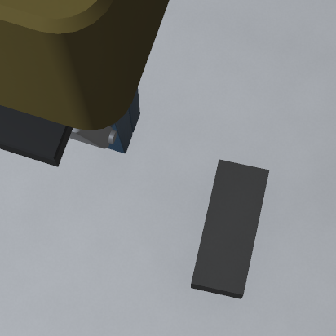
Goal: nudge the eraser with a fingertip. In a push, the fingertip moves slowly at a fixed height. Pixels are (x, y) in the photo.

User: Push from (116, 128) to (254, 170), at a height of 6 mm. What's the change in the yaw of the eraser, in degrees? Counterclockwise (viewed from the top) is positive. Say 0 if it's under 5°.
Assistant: -35
